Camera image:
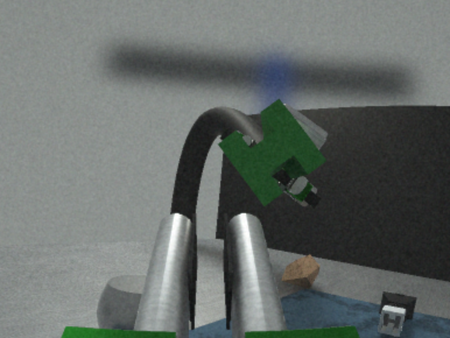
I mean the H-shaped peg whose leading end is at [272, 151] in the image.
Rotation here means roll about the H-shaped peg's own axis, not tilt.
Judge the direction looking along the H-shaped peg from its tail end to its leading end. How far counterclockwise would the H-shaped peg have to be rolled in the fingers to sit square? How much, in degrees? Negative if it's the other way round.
-17
